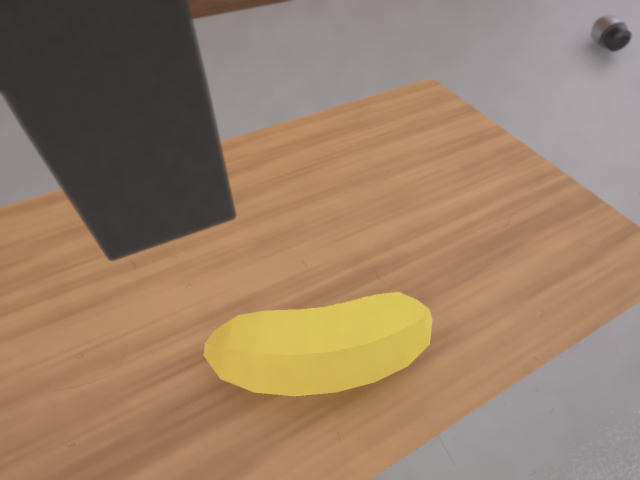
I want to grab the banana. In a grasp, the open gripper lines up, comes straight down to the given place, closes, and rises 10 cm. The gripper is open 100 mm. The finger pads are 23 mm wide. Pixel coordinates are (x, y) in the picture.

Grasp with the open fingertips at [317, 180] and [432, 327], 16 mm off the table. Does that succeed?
No
